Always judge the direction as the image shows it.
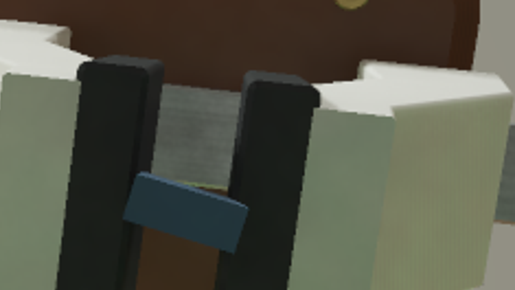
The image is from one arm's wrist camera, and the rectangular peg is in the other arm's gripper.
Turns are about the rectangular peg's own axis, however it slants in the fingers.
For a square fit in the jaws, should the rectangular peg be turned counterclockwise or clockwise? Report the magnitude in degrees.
counterclockwise, 10 deg
